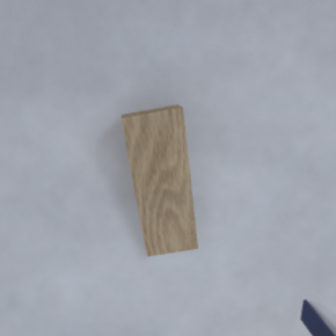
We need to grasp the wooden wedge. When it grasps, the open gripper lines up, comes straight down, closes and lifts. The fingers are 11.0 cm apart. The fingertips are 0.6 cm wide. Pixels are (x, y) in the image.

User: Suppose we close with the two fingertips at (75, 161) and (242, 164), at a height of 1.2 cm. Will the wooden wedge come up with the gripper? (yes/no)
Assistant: yes
